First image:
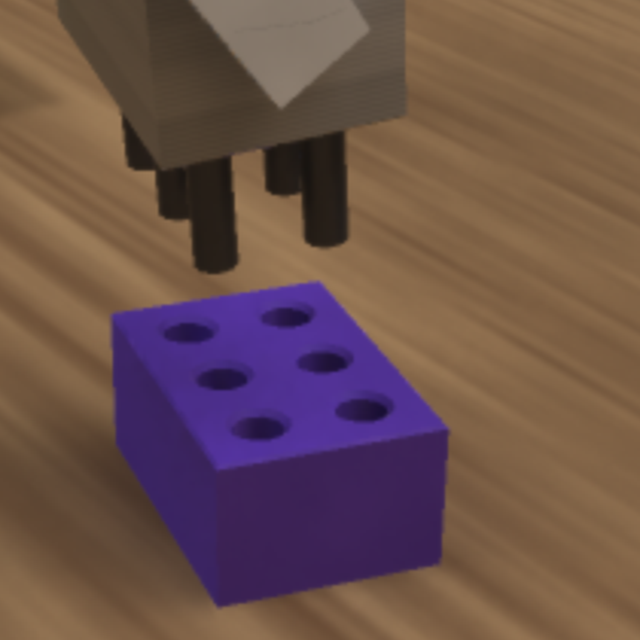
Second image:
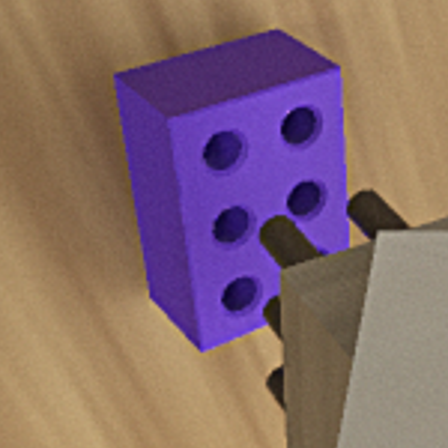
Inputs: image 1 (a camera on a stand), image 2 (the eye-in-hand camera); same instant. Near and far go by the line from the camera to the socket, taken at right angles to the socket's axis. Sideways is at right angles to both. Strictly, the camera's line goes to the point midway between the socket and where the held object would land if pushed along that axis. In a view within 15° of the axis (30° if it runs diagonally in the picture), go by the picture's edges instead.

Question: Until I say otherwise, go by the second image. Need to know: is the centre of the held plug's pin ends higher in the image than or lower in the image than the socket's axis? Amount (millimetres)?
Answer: Lower, 4 mm
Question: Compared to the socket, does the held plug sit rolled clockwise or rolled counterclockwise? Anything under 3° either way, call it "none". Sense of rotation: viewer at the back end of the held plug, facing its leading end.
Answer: none
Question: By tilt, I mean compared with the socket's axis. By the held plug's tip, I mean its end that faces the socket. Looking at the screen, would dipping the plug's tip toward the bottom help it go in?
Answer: Yes
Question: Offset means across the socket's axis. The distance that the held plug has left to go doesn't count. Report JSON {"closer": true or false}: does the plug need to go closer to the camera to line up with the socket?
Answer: {"closer": false}
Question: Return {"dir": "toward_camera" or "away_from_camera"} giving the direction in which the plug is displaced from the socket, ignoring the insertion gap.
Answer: {"dir": "toward_camera"}
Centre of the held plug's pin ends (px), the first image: (233, 197)
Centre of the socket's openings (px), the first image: (272, 366)
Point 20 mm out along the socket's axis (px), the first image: (273, 198)
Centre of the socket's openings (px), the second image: (270, 213)
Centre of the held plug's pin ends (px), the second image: (321, 294)
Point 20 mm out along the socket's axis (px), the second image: (347, 277)
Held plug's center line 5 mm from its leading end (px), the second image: (339, 315)
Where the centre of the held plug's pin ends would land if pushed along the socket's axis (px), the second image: (242, 225)
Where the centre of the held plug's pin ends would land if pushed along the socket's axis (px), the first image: (234, 373)
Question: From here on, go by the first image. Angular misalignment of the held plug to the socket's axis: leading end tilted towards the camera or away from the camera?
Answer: Away
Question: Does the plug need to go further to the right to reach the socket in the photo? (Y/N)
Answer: Y
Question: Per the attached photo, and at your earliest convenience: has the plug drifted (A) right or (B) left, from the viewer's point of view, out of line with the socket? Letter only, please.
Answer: B
